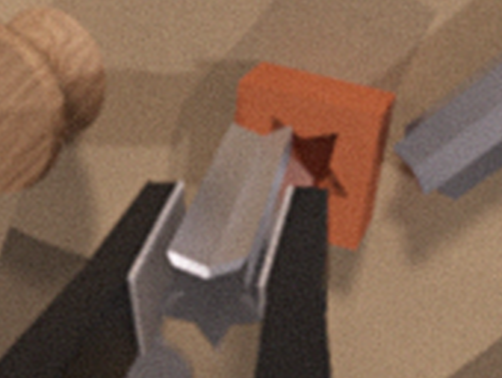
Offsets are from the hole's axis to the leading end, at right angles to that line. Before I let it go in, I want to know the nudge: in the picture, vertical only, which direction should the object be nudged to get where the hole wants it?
Down
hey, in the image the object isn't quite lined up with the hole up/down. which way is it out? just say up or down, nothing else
up
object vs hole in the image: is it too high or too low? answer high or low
high
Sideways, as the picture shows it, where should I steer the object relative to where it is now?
Further right
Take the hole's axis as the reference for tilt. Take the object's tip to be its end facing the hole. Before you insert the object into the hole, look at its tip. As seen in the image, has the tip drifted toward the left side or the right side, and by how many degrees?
The left side, 11 degrees
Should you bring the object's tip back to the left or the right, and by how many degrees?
The right, 11°
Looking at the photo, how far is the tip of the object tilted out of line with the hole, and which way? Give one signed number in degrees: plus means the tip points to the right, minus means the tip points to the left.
-11°
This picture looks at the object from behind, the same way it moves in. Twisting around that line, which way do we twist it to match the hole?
Clockwise.
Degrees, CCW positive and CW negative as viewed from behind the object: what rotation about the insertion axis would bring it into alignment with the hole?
-9°
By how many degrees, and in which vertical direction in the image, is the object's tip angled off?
2° up
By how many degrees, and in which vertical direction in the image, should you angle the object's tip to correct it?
2° down
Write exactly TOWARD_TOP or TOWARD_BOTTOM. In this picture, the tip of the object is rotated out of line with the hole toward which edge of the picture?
TOWARD_TOP
